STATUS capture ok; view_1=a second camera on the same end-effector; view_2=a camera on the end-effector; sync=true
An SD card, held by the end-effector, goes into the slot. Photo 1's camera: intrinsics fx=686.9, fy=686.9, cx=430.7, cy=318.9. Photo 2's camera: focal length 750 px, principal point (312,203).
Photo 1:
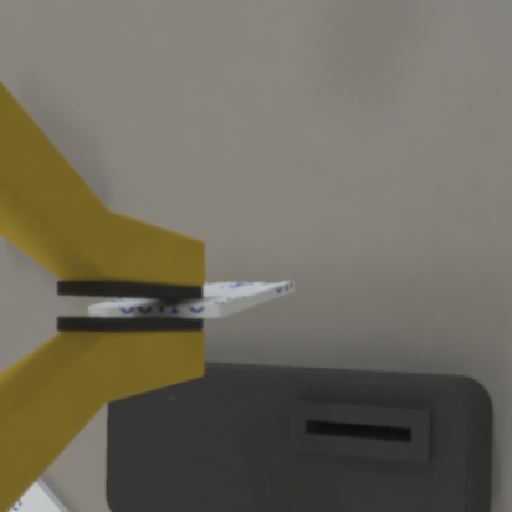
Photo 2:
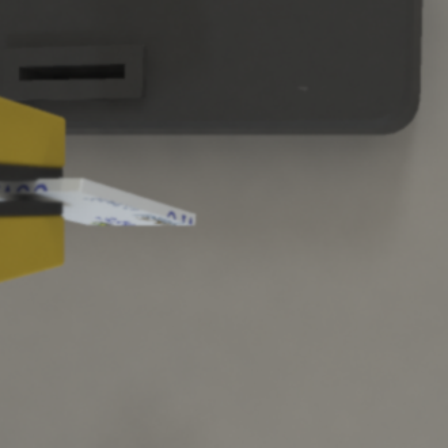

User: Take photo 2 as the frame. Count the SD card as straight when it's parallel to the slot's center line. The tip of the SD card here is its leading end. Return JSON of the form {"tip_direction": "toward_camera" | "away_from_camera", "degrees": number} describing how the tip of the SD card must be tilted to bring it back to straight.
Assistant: {"tip_direction": "away_from_camera", "degrees": 10}
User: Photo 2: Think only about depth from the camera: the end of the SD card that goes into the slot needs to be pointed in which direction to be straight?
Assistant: Away from the camera
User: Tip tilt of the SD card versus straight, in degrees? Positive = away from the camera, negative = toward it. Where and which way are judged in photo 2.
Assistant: -10°
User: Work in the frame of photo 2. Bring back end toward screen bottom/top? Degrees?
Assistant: Toward screen bottom, 9°
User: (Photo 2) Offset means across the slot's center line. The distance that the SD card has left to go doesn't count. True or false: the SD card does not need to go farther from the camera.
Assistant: False
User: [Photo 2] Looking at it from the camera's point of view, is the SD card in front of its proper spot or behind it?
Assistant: front
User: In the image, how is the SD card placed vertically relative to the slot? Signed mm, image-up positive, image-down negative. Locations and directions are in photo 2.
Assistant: -26.9 mm
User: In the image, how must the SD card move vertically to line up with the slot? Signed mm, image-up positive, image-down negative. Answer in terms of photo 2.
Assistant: +26.9 mm
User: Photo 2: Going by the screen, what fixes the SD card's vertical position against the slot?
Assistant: Bring it higher
